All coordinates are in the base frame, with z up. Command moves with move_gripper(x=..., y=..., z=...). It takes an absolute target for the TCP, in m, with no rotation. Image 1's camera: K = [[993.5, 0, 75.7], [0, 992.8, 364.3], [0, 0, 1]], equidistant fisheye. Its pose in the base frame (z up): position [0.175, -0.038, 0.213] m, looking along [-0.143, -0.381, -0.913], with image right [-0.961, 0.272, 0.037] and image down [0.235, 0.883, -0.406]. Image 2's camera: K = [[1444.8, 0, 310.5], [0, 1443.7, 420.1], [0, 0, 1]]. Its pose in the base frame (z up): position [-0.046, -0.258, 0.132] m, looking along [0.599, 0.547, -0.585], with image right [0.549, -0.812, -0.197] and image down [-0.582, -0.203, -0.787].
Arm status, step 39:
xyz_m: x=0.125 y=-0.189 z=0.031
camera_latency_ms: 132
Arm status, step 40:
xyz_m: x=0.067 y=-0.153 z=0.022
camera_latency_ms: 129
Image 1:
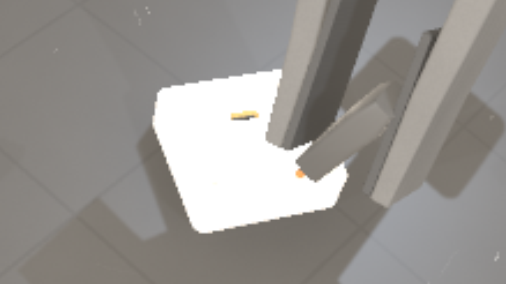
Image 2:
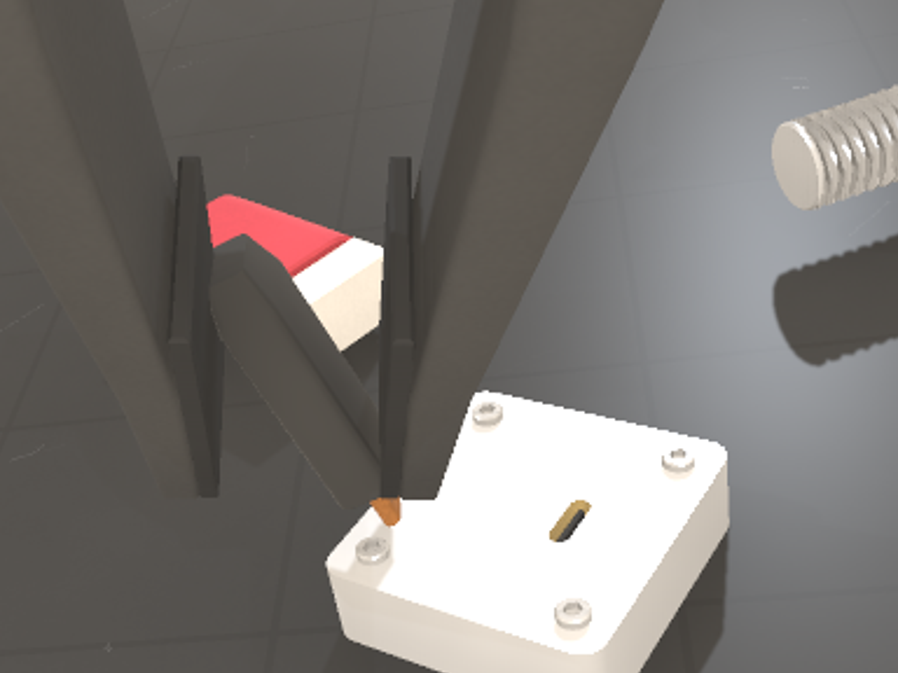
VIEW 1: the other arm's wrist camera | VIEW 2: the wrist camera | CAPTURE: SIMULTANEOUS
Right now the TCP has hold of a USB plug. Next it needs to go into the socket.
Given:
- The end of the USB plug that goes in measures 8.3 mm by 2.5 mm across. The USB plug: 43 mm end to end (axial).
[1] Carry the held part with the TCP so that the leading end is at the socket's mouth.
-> move_gripper(x=0.075, y=-0.175, z=0.019)

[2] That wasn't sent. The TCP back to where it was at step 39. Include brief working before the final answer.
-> Now at x=0.067 y=-0.153 z=0.022
Move by x=0.058 y=-0.036 z=0.009
x: 0.067 + 0.058 = 0.125
y: -0.153 - 0.036 = -0.189
z: 0.022 + 0.009 = 0.031
So: move_gripper(x=0.125, y=-0.189, z=0.031)
